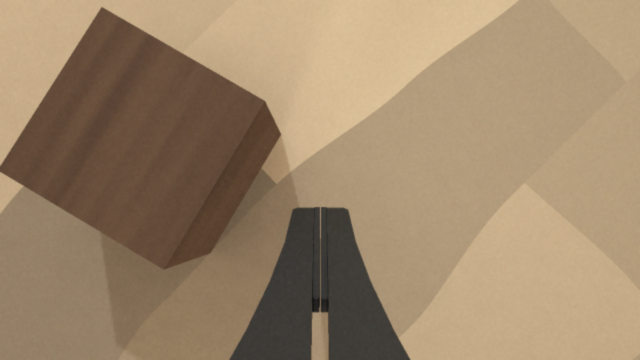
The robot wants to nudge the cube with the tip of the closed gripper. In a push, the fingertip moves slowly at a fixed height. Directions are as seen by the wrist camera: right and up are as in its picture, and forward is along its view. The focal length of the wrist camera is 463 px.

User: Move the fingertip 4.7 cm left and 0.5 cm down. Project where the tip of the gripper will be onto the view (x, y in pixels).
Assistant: (157, 229)

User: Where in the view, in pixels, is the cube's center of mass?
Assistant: (164, 149)

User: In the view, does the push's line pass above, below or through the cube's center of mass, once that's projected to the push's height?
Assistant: Below it

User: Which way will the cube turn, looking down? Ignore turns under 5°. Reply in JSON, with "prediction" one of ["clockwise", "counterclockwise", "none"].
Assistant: {"prediction": "clockwise"}
